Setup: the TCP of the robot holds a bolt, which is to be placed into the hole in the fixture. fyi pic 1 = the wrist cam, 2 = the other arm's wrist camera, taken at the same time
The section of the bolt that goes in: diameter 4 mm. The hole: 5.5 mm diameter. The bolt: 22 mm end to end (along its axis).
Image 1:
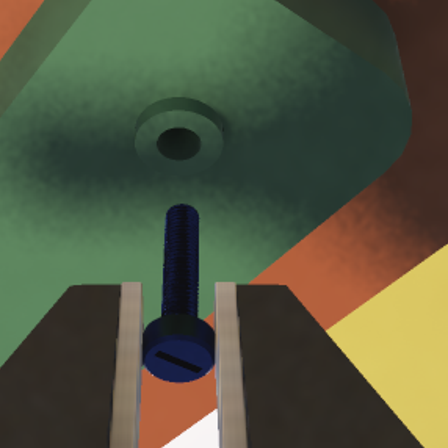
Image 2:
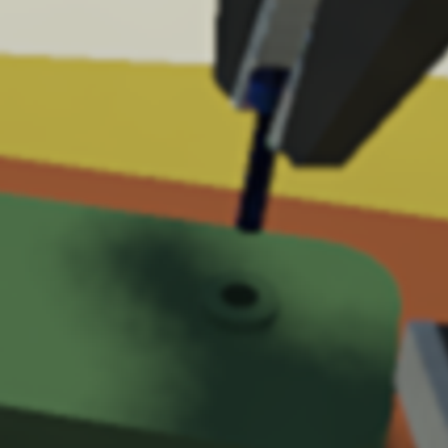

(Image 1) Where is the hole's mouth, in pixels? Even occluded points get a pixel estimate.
(179, 144)

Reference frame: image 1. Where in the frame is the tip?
(182, 215)

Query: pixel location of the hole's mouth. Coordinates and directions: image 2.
(240, 295)

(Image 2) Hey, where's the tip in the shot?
(248, 227)

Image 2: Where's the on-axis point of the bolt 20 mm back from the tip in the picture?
(275, 91)

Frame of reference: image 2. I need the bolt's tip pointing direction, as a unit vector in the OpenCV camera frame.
[-0.09, 0.80, 0.60]

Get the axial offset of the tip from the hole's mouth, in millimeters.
12 mm

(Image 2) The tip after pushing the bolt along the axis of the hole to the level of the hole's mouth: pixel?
(240, 297)

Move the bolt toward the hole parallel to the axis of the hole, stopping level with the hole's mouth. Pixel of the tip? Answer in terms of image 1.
(182, 145)

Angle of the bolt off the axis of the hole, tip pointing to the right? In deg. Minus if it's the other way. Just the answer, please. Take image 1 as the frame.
1

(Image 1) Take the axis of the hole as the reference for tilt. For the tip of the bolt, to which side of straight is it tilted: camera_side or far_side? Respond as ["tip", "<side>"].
["tip", "far_side"]

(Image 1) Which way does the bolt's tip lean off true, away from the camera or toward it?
Away
